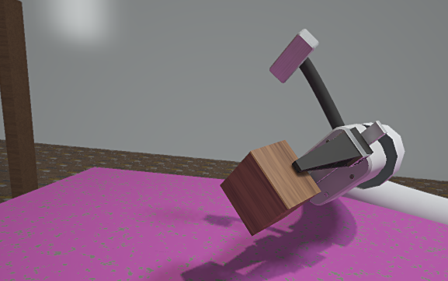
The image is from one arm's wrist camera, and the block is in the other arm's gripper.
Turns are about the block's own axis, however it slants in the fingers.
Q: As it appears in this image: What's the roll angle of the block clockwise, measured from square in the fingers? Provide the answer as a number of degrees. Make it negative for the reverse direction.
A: -0.1
